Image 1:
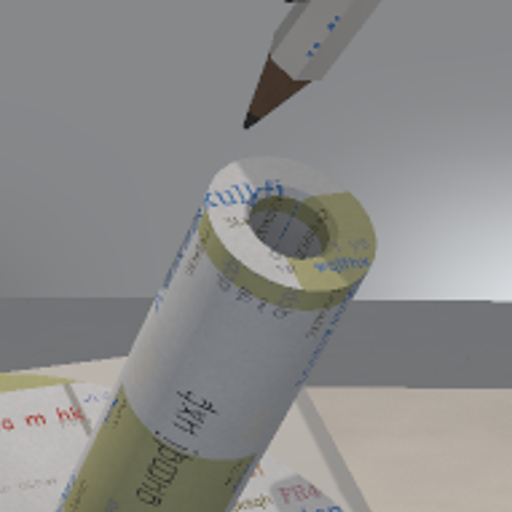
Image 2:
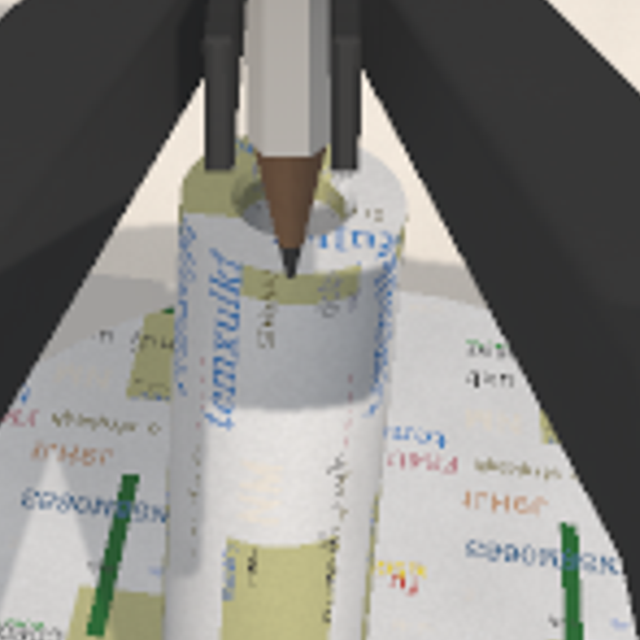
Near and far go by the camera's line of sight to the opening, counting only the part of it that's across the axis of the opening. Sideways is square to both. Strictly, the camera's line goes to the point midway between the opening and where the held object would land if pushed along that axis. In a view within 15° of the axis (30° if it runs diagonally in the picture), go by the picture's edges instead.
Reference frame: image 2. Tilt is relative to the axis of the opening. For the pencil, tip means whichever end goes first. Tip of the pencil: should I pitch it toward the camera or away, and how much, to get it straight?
Away, 8°
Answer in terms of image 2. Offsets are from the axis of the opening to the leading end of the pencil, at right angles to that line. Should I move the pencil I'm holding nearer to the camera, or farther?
I should move it farther.
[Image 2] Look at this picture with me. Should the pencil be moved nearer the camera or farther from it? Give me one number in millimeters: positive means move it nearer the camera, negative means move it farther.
-15 mm
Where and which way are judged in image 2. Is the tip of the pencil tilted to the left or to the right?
The tip is tilted to the right.
